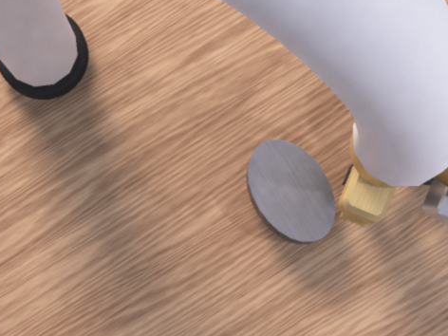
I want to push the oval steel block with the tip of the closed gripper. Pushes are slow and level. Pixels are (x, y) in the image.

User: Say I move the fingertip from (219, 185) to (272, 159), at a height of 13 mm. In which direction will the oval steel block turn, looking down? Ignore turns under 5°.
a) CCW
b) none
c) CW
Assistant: c
